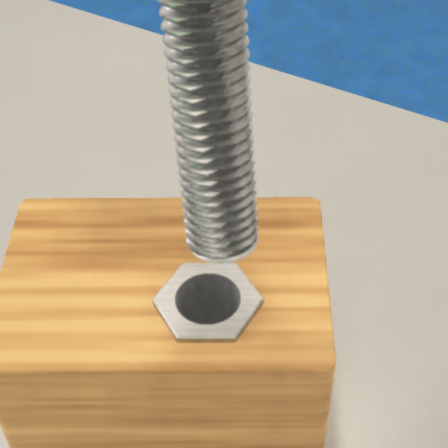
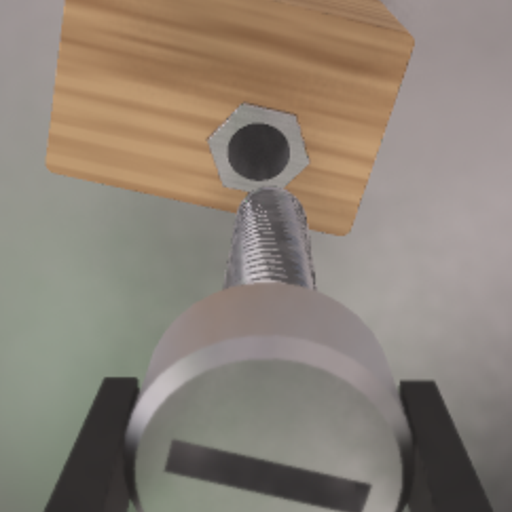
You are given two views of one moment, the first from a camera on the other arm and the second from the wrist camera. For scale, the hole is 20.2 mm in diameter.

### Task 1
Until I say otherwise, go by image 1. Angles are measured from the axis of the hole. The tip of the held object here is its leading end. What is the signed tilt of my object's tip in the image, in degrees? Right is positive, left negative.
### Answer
2°
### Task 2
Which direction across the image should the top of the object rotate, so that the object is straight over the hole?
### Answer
Right
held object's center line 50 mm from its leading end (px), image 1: [208, 73]
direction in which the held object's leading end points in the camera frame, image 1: [0.05, 0.81, 0.59]
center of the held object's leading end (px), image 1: [223, 242]
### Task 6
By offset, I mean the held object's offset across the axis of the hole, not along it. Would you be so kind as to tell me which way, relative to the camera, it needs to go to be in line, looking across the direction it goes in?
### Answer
Away from the camera
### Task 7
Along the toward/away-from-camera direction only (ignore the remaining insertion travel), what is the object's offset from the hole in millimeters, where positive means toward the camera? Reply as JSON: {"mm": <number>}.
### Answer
{"mm": 6.3}
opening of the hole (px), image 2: [258, 152]
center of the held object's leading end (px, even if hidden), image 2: [270, 218]
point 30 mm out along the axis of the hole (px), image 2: [256, 194]
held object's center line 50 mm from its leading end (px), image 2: [270, 296]
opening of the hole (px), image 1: [207, 298]
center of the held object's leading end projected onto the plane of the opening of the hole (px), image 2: [270, 172]
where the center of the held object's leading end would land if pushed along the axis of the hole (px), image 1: [225, 313]
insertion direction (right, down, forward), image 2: [0.02, -0.40, 0.92]
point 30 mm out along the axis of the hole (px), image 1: [203, 229]
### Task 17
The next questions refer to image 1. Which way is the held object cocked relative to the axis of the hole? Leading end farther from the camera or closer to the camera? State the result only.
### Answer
closer
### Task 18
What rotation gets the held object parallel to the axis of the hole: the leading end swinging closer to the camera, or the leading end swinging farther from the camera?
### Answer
farther
